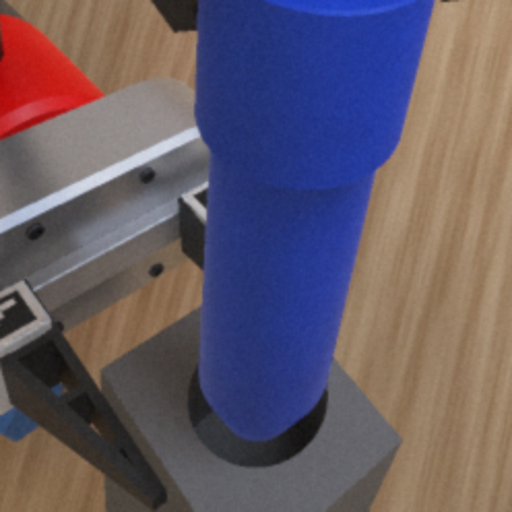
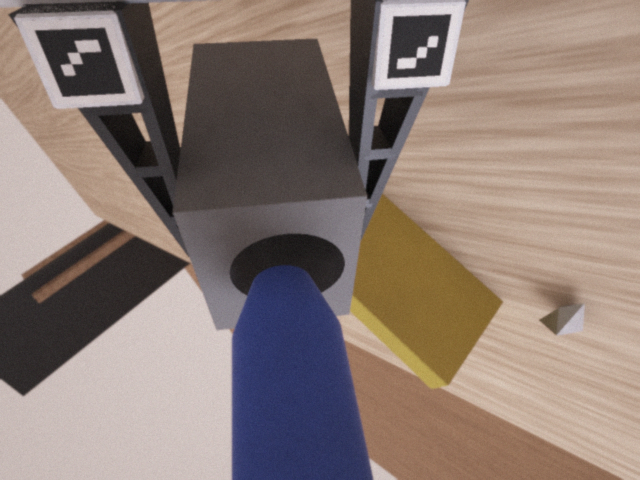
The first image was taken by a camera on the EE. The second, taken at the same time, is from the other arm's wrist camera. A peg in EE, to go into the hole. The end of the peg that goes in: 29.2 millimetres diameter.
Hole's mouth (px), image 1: x=259, y=394
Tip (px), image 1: x=259, y=404
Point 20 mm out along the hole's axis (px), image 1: x=267, y=353
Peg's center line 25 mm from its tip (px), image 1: x=267, y=347
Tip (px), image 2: x=282, y=284
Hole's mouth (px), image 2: x=288, y=271
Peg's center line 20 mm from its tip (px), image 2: x=288, y=345
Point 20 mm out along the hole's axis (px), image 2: x=295, y=332
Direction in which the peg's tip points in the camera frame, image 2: [-0.15, -0.72, 0.68]
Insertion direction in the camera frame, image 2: [-0.14, -0.76, 0.64]
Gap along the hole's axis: 2 mm
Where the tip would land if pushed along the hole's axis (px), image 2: x=281, y=277
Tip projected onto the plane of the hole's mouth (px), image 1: x=258, y=408

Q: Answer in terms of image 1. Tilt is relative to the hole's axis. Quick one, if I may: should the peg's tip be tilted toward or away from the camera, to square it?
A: Away

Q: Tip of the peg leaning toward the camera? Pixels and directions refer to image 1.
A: Yes

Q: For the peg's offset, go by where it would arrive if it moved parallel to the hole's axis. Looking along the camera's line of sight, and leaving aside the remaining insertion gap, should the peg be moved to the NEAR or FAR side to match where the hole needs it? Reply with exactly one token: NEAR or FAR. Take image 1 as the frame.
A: FAR
